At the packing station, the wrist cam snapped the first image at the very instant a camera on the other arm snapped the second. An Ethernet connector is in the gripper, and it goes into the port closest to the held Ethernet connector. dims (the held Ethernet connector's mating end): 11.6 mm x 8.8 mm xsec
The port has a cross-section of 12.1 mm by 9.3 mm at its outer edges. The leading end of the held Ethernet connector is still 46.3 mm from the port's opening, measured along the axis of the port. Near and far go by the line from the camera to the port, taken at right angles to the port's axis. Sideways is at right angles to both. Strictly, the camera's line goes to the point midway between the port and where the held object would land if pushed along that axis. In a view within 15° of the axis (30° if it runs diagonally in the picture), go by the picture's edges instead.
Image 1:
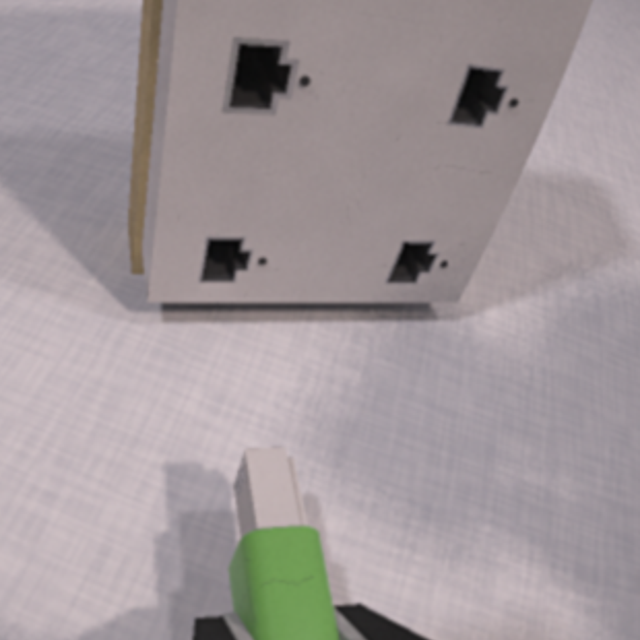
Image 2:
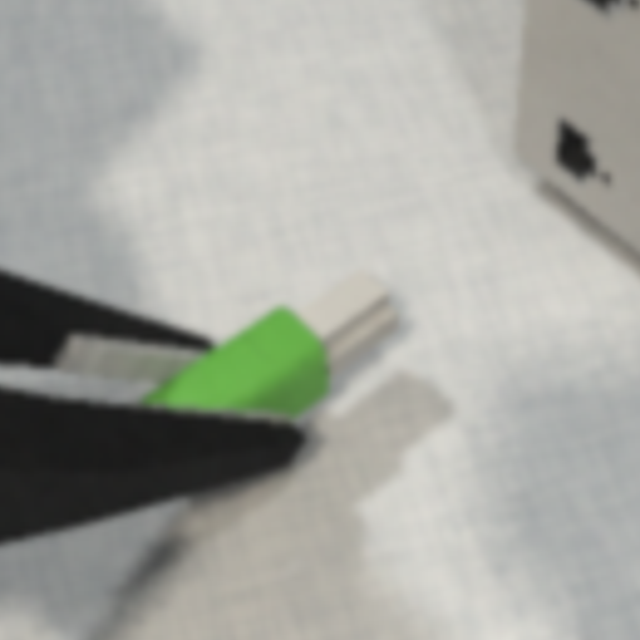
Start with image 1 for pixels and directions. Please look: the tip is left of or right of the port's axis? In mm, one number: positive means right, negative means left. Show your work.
Tip at (258, 466), port at (221, 260)
Gap along the axis ≈ 46.3 mm
Pushed straight in, it lands at (220, 265)
Its miss has a component of 1.8 px left
Scale that way ≈ 4.93 px/mm
Offset = 1.8 / 4.93 = 0.4 mm
Final answer: -0.4

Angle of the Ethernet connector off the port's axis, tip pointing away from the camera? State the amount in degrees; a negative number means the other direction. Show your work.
If it were straight, the Ethernet connector would be seen about 62° from end-on
It's seen about 60° from end-on
Its rear end leans 62 - 60 = 2° closer to the camera, so its tip points farther from the camera
Final answer: +2

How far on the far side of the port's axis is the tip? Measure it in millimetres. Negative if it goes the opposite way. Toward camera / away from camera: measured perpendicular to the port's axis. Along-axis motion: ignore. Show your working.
Image 1: tip at (258, 466), port at (221, 260)
Image 2: tip at (376, 300), port at (572, 150)
Let g be the gap along the axis, d the offset away from image 1's camera, and s the offset to the right in image 1
s ≈ -0.4 mm
In image 1 it looks 33.9 mm out along the axis: 0.71 g + 0.71 d = 33.9
In image 2 it looks 0.8 mm across the axis (down is positive): 0.71 d + 0.7 s = 0.8
Solving: g = 46.2 mm, d = 1.5 mm
Final answer: +1.5

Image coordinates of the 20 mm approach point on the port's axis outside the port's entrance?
(236, 336)

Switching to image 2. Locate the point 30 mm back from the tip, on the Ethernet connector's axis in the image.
(231, 401)

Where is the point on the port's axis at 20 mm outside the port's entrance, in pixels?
(492, 210)

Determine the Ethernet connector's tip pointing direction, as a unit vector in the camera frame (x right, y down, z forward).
[0.74, -0.47, 0.49]

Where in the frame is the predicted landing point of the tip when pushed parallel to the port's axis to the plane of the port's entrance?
(571, 157)
